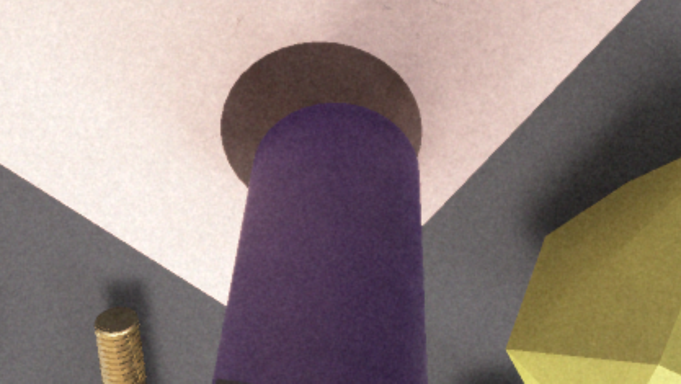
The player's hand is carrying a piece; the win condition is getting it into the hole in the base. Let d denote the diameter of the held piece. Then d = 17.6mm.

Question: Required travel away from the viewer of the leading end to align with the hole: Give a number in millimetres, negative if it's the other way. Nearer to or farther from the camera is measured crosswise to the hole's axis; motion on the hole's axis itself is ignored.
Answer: -3.9
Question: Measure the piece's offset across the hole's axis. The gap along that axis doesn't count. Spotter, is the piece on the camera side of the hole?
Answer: No
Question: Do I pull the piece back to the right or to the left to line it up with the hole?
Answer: left
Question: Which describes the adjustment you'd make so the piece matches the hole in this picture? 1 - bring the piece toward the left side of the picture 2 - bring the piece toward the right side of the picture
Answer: 1
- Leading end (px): [336, 175]
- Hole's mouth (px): [321, 132]
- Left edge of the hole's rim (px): [220, 124]
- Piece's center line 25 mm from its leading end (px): [324, 337]
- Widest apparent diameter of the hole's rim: 201 px
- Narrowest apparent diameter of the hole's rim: 174 px
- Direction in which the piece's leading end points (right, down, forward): [-0.01, -0.39, 0.92]
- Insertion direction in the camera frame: [-0.01, -0.37, 0.93]
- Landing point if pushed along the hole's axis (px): [336, 165]
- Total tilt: 1°
